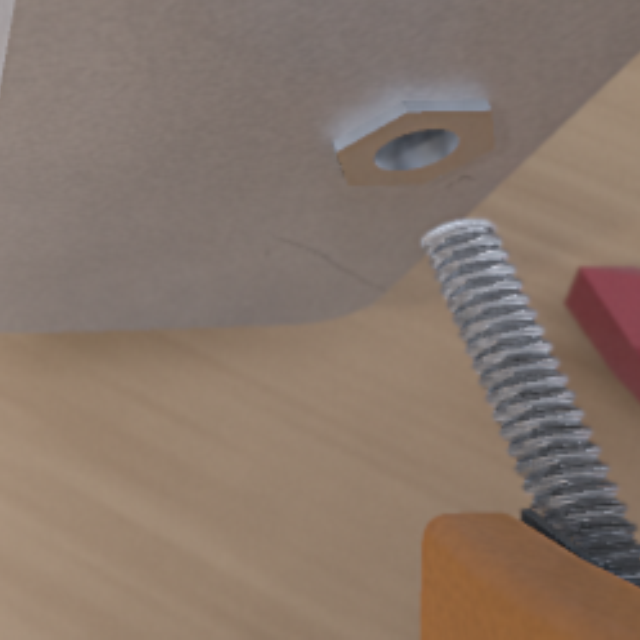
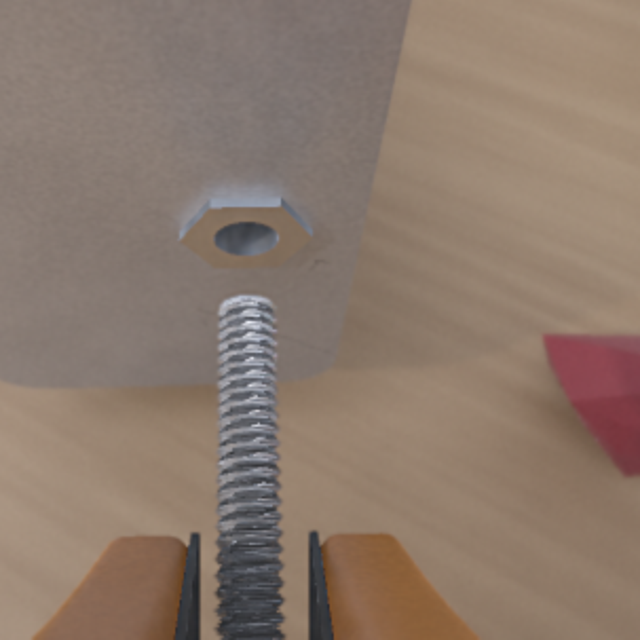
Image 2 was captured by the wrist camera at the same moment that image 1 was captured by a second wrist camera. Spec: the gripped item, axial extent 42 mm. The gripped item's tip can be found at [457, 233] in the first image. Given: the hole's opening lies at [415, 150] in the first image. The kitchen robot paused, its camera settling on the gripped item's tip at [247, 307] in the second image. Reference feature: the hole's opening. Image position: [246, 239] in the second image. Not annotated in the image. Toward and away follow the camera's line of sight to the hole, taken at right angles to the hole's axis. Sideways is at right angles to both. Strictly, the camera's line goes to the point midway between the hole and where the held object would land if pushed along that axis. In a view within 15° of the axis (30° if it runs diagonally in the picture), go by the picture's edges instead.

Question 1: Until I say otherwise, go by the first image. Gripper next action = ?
It's lined up and straight, so push it straight in.

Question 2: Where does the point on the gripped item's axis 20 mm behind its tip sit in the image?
[573, 496]

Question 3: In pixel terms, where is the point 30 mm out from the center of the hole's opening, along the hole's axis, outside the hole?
[582, 523]

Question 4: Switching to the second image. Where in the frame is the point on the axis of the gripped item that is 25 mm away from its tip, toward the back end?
[249, 590]

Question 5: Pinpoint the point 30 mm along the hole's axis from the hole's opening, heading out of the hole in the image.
[250, 545]

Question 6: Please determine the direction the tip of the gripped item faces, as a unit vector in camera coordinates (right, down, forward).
[-0.03, -0.78, 0.63]

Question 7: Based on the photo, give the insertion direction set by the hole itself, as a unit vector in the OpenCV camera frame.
[-0.04, -0.78, 0.63]

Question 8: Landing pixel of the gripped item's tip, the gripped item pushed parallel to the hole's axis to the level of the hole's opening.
[246, 236]

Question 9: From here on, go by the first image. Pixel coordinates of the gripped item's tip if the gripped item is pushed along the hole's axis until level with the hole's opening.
[418, 147]

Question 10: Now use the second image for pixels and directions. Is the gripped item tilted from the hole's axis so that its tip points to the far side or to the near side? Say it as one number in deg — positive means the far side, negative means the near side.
0
